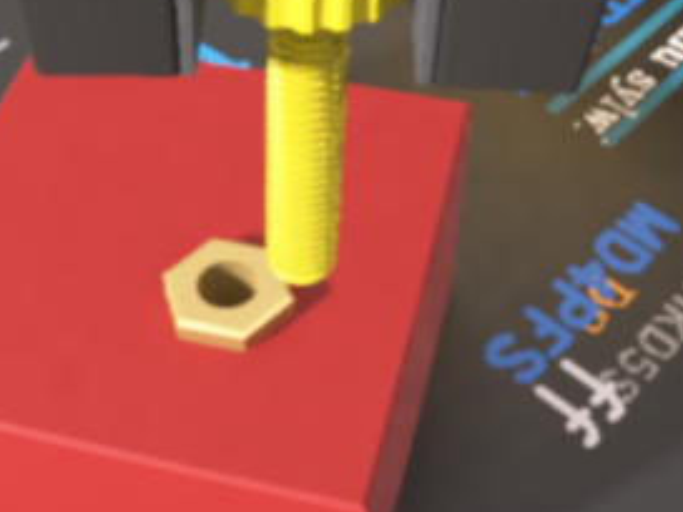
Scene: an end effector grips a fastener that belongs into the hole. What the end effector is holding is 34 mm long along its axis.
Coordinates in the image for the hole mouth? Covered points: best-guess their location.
(227, 284)
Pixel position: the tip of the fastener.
(301, 258)
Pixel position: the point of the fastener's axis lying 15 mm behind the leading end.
(305, 130)
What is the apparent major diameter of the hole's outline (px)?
64 px
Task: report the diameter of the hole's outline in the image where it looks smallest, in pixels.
48 px
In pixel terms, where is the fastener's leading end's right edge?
(335, 257)
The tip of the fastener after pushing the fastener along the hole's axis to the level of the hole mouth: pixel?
(302, 361)
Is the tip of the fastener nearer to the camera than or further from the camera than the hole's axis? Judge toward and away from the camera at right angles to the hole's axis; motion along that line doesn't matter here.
nearer
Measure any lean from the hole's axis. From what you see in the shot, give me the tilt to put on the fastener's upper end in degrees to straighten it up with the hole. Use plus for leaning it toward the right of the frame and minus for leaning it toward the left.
-2°
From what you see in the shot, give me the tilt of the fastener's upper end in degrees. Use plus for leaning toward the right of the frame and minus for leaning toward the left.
2°
